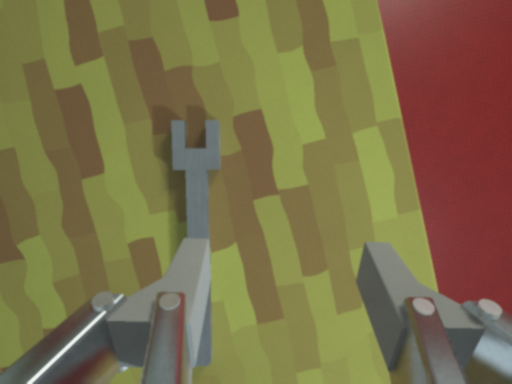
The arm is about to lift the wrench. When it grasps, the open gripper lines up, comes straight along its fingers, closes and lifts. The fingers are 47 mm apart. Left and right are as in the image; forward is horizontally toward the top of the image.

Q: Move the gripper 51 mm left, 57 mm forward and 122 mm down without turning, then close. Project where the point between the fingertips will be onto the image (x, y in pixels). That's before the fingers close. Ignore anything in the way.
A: [191, 126]

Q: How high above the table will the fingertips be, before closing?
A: 17 mm

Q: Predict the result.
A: The fingers miss it, and close on air.

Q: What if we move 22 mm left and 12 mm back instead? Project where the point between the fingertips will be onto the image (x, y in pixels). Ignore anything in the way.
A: [214, 298]

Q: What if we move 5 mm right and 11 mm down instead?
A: [295, 252]
